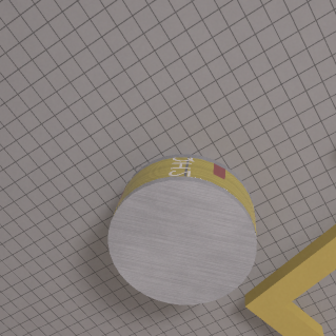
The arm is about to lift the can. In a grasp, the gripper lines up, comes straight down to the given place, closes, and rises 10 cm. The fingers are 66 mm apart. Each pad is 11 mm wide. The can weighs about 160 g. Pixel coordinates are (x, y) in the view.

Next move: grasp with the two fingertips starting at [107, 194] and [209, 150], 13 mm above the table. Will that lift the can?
No
